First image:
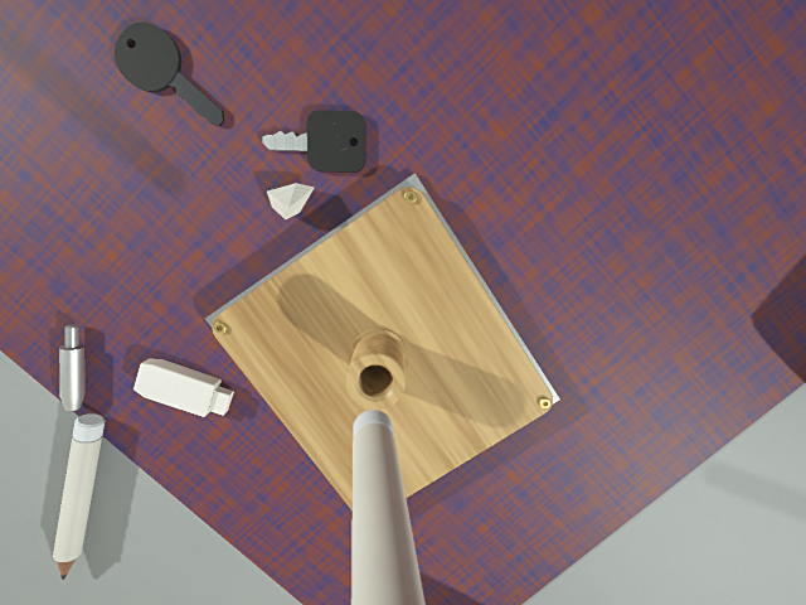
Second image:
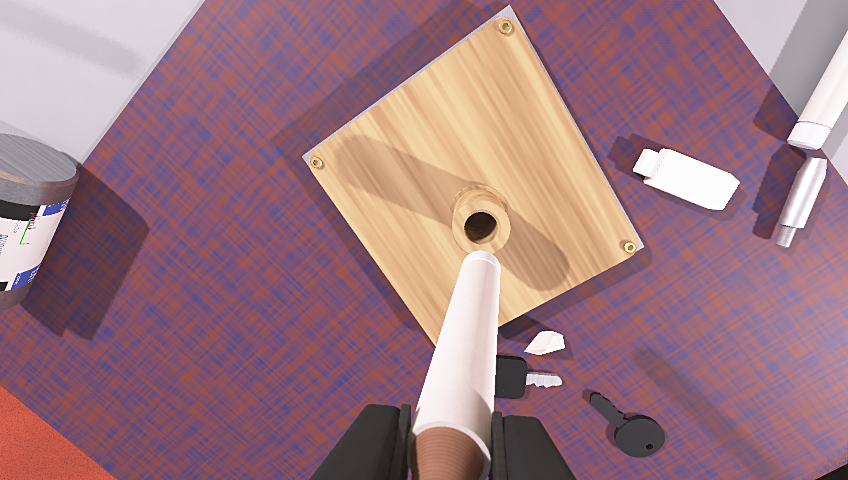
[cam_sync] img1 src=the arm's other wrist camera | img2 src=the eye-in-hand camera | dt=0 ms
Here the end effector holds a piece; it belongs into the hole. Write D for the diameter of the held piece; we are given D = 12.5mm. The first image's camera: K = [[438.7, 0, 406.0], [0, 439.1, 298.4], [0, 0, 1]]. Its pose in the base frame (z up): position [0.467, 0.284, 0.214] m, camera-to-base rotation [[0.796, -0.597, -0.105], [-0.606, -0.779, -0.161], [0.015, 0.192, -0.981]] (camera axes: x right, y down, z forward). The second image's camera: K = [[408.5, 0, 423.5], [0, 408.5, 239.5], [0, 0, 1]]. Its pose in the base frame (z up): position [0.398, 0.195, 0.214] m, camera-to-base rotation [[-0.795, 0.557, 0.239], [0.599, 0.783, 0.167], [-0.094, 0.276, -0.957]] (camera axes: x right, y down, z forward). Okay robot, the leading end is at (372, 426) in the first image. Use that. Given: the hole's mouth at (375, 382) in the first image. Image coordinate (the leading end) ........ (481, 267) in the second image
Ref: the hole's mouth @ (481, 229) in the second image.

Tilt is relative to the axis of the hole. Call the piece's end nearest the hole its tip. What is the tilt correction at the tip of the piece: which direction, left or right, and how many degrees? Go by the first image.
Right, 5.7°
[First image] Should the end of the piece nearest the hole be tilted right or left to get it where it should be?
right
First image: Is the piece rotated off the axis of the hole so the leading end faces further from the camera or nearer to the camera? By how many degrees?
0.9 deg further
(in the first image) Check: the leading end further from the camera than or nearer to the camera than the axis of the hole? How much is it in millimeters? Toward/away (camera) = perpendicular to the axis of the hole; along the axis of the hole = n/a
2.4 mm nearer
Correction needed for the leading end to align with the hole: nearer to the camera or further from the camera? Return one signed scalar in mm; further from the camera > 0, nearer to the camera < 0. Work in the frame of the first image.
2.4
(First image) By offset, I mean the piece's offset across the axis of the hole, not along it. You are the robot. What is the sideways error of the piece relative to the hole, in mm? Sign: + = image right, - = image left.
+1.2 mm
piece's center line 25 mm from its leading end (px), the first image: (376, 472)
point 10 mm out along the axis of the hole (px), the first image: (374, 392)
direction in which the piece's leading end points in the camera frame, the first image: [-0.12, -0.19, 0.98]
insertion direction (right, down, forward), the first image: [-0.01, -0.19, 0.98]
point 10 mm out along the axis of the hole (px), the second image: (482, 235)
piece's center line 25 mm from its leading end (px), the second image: (475, 298)
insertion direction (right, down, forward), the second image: [0.09, -0.28, 0.96]
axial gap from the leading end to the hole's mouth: 42.4 mm
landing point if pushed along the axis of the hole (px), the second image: (477, 233)
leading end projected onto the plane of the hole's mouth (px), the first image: (379, 377)
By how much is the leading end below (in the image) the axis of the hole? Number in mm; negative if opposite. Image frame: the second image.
2.2
